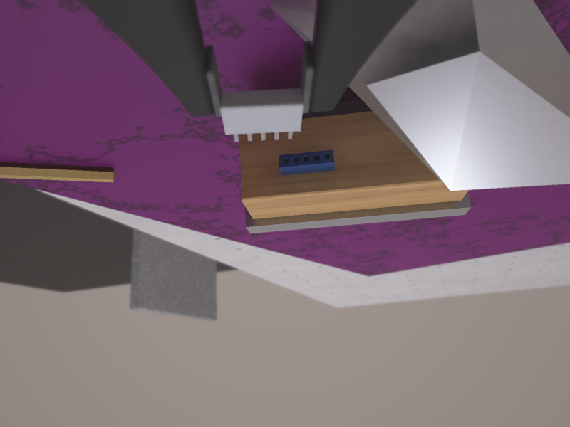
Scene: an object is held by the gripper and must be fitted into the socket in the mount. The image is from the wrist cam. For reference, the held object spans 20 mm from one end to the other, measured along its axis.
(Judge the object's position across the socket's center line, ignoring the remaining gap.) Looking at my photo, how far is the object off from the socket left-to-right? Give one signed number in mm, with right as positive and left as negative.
-10.8 mm

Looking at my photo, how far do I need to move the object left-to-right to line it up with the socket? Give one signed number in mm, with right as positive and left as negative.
+10.8 mm

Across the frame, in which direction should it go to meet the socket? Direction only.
right

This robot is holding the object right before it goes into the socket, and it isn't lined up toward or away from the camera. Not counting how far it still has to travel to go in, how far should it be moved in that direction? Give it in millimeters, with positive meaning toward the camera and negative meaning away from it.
-7.1 mm

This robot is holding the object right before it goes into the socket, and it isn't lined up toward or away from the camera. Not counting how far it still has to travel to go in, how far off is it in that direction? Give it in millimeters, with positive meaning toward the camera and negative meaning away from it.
+7.1 mm

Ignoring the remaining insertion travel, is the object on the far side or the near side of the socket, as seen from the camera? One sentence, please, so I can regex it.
It is on the near side.

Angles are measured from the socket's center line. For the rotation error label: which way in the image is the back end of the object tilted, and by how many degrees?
Right, 8°

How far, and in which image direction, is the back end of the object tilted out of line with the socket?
8° to the right

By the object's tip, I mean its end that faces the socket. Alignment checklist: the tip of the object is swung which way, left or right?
left
